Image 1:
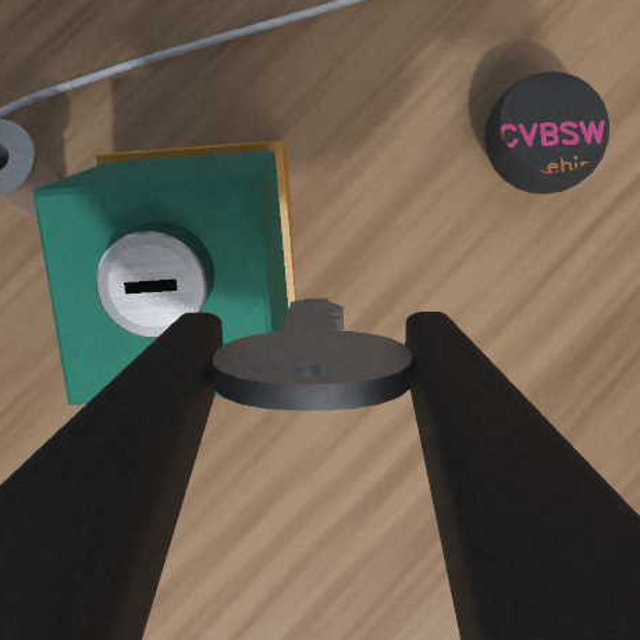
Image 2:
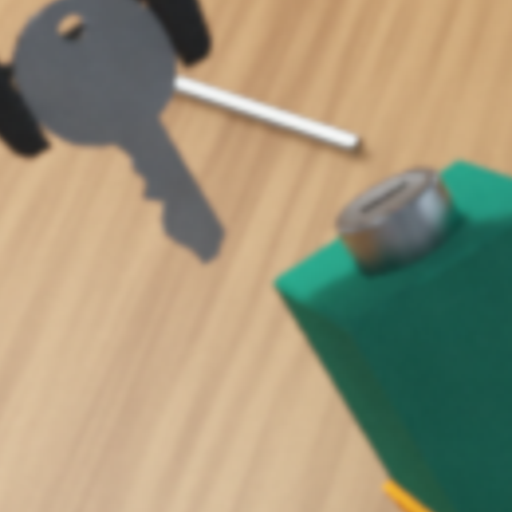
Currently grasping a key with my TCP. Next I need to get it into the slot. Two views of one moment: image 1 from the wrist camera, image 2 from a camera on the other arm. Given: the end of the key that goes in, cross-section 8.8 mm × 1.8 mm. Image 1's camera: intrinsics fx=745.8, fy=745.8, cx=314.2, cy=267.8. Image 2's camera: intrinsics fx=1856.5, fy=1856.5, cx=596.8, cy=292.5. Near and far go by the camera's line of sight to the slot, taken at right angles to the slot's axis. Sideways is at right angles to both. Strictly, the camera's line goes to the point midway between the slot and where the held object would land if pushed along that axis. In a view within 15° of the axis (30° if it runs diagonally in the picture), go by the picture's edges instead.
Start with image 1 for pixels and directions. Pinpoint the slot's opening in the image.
[150, 286]

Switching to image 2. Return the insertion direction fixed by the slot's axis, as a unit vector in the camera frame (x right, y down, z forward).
[0.43, 0.82, 0.39]

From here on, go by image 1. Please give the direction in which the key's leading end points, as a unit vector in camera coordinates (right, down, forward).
[0.03, -0.16, 0.99]

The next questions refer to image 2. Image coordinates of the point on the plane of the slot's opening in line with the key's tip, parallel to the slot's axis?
[229, 290]

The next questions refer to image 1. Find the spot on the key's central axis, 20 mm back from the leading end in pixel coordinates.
[315, 333]

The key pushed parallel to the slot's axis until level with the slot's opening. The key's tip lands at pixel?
[319, 293]

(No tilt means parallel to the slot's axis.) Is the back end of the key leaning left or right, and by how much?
Left, 3°

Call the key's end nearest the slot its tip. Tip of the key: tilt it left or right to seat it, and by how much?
Left by 3°

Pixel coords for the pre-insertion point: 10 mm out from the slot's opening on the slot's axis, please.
[136, 303]

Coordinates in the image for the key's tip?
[318, 303]

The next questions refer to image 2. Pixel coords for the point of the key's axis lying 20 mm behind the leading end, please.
[146, 154]

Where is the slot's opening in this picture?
[384, 197]

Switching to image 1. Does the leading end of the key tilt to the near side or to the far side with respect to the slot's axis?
Far side

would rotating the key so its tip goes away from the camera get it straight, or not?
no

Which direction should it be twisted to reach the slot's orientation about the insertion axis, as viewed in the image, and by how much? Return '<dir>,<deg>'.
counterclockwise,4

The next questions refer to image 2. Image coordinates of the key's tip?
[209, 259]
